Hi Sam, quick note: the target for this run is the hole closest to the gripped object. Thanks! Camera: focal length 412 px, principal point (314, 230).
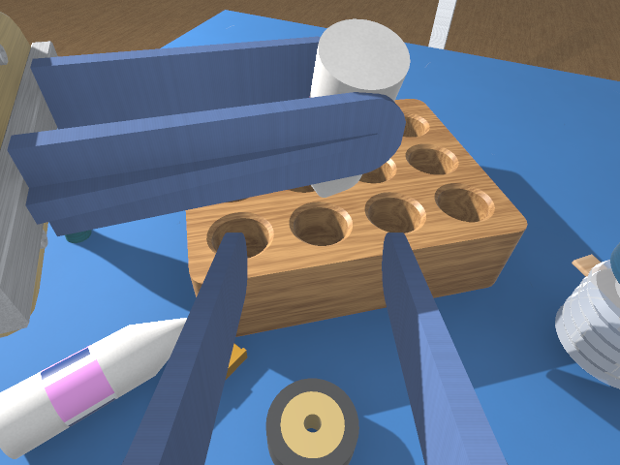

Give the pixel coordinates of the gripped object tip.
(323, 191)
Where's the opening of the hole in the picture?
(320, 222)
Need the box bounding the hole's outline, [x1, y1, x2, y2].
[293, 204, 348, 242]
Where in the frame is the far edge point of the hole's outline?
(322, 204)
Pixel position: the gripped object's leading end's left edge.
(316, 190)
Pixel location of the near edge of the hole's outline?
(319, 242)
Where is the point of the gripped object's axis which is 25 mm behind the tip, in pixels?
(333, 158)
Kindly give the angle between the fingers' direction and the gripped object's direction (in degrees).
88
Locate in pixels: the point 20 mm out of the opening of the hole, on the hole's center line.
(323, 189)
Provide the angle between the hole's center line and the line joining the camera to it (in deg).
46
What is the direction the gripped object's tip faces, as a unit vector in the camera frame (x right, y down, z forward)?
[-0.12, 0.39, 0.91]
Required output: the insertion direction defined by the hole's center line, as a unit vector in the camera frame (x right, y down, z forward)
[-0.04, 0.70, 0.71]
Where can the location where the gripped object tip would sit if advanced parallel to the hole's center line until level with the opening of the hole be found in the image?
(321, 226)
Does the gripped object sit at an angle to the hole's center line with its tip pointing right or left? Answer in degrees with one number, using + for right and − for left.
-6
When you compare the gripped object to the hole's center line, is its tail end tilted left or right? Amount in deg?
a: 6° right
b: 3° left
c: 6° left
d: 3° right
a
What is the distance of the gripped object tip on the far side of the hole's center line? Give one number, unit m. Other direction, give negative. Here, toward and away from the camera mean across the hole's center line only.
-0.0025
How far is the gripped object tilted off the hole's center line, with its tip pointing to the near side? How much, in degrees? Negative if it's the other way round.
-21
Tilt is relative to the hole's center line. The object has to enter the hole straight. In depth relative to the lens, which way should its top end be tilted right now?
Away from the lens
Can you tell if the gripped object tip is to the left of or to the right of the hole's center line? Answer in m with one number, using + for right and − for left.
0.0002
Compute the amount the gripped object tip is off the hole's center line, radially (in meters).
0.0025
